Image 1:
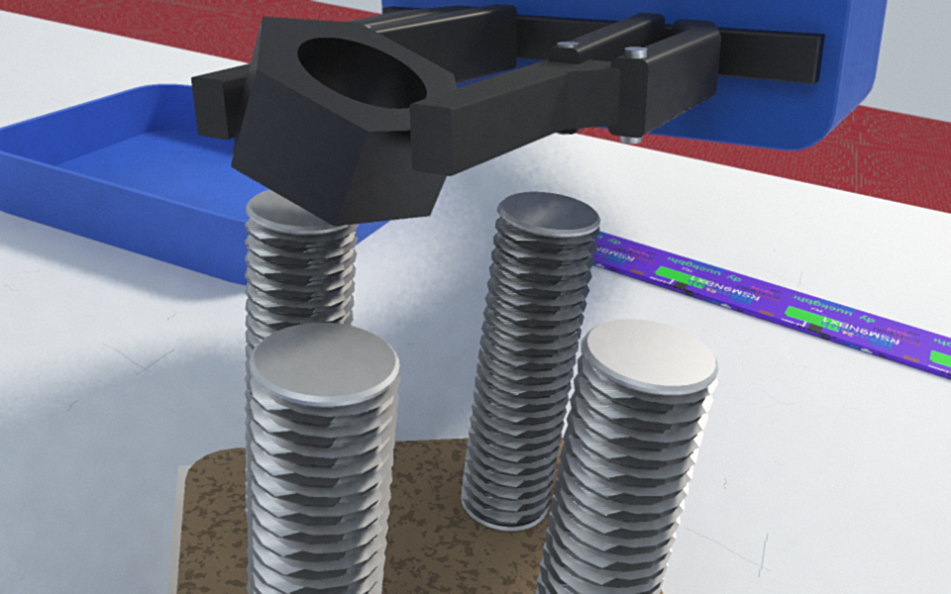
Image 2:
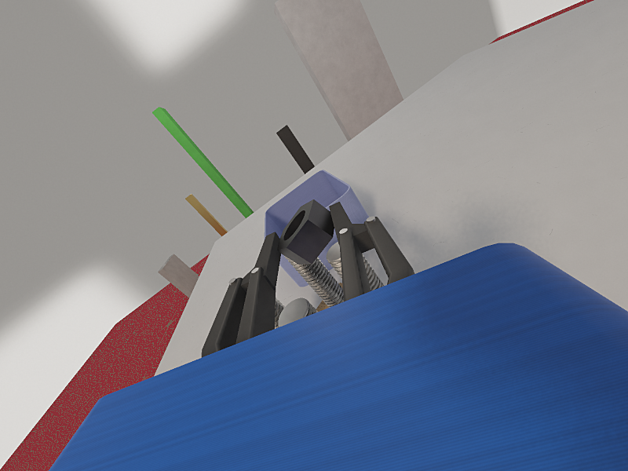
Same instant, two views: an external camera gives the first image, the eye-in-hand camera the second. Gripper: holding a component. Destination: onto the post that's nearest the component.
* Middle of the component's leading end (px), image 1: (332, 162)
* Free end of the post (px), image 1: (302, 205)
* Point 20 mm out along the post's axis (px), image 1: (305, 113)
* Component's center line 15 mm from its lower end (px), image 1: (354, 97)
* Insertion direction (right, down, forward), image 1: [-0.11, 0.89, 0.45]
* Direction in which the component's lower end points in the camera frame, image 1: [-0.36, 0.75, 0.55]
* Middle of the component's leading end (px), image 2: (317, 240)
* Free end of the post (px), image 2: (339, 249)
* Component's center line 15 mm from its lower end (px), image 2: (300, 229)
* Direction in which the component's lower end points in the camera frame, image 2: [0.78, 0.54, 0.32]
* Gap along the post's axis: 13.1 mm
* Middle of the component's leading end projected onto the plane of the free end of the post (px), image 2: (327, 253)
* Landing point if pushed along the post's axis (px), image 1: (330, 223)

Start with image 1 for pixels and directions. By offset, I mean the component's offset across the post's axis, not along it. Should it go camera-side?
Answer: No.

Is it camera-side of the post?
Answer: Yes.

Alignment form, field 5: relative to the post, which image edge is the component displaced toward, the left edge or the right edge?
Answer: Right edge

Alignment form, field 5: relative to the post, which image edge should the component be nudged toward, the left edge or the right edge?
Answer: Left edge

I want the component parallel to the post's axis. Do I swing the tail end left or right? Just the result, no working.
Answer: Left

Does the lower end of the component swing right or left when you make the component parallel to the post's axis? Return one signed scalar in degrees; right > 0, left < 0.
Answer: 14

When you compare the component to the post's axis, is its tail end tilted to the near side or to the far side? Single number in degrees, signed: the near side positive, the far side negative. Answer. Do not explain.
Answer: 11

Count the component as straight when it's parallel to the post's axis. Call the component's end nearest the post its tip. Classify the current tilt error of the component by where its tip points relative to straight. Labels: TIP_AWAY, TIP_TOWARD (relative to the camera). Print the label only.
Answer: TIP_AWAY

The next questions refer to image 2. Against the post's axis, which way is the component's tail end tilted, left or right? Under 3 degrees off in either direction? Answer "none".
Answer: Left

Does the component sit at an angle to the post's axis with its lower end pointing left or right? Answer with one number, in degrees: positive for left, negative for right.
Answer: -17

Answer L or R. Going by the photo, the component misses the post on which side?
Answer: L

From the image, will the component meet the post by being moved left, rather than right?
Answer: No
